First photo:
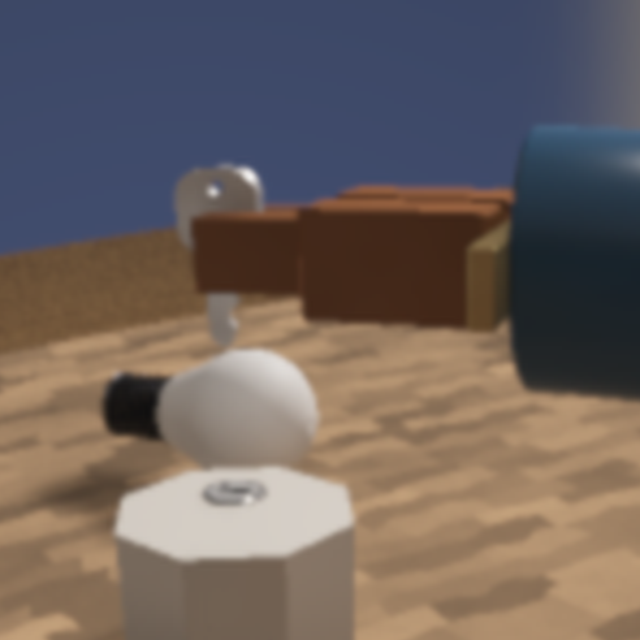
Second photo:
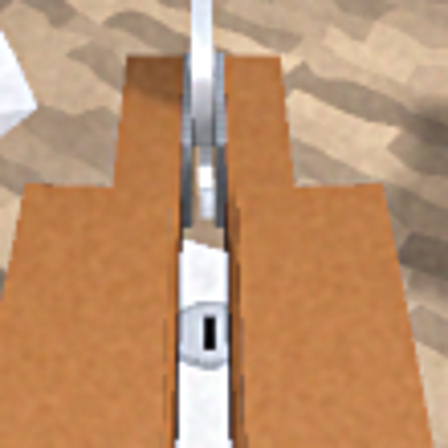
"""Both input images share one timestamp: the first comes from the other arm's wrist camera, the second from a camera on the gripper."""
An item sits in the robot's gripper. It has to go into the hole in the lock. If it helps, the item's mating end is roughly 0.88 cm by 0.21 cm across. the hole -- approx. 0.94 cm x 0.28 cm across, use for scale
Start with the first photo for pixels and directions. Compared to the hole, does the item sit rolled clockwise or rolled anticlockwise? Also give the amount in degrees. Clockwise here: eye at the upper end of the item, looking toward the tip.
Hard to tell from this view: probably between 20 deg clockwise and 8 deg anticlockwise. A closer look or another angle would help.
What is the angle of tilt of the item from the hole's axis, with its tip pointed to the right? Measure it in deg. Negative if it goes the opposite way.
0
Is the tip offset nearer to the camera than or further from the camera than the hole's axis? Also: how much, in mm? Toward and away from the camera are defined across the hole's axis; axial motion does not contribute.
0.2 mm further
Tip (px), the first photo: (227, 345)
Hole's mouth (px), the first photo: (234, 490)
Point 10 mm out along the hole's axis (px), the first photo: (232, 456)
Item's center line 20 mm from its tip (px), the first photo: (222, 272)
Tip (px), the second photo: (207, 212)
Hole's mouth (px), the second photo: (210, 332)
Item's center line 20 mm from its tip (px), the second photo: (205, 136)
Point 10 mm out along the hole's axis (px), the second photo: (209, 307)
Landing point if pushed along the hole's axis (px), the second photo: (211, 332)
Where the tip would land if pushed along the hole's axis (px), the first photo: (235, 490)
